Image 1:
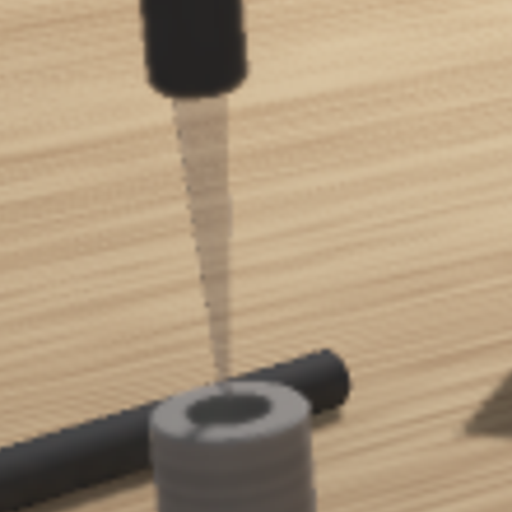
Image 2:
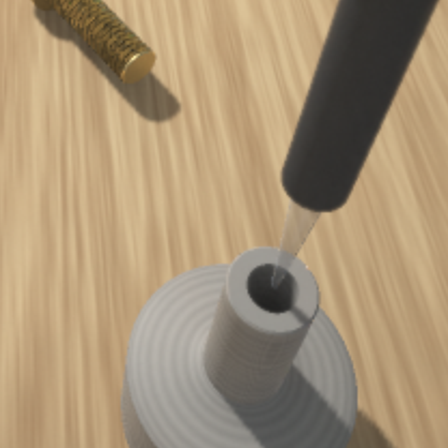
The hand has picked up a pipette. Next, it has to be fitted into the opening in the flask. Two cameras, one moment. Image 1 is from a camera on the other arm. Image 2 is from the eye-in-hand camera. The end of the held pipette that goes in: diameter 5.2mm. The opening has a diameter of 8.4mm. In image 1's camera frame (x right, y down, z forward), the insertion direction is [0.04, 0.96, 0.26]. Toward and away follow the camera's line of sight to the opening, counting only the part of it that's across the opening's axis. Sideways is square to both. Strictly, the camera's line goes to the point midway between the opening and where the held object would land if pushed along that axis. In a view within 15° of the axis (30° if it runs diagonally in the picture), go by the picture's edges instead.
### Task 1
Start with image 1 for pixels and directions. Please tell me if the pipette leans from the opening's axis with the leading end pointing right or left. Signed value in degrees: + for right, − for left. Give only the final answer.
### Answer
0
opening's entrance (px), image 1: (228,409)
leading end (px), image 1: (226,397)
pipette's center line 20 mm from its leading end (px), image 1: (208,195)
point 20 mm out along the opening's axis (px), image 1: (211,208)
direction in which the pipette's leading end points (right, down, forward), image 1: [0.04, 0.96, 0.26]
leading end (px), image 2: (274,285)
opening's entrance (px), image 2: (272,288)
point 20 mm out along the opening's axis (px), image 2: (297,226)
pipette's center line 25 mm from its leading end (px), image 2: (306,205)
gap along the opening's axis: 1.2 mm
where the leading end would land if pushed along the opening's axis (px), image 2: (273,289)
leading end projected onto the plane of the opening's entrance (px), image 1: (227,409)
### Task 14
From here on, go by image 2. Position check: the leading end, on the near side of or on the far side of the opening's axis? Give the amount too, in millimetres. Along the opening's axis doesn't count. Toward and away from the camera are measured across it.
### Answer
near side, 0.1 mm
